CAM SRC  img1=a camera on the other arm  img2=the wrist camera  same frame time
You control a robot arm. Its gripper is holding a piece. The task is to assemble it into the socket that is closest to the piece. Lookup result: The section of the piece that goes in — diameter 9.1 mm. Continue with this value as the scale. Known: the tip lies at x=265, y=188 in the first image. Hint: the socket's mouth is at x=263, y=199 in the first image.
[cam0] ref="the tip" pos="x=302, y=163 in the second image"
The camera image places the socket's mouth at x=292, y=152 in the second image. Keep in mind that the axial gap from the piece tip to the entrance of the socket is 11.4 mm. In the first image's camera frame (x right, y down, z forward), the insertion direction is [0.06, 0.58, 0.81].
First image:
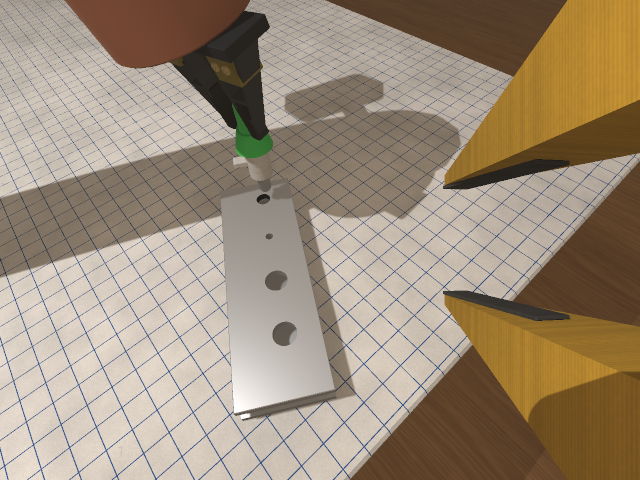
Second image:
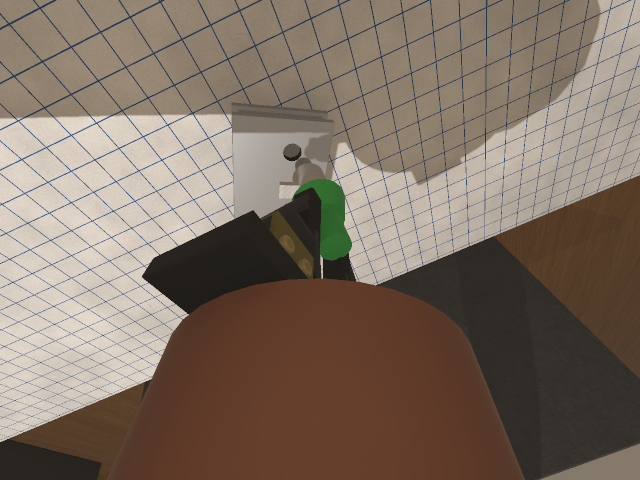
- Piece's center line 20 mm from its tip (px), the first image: x=260, y=167
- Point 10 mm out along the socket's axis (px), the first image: x=260, y=189
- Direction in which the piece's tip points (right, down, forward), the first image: [0.06, 0.58, 0.81]
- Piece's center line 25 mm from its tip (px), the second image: x=311, y=187
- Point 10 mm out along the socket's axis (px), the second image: x=295, y=160
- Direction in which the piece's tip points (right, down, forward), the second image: [-0.22, -0.63, 0.75]
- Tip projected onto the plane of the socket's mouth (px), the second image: x=299, y=154
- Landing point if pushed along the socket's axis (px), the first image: x=268, y=199
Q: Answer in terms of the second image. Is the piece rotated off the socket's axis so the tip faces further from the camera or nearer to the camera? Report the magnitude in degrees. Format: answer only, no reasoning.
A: 0 degrees
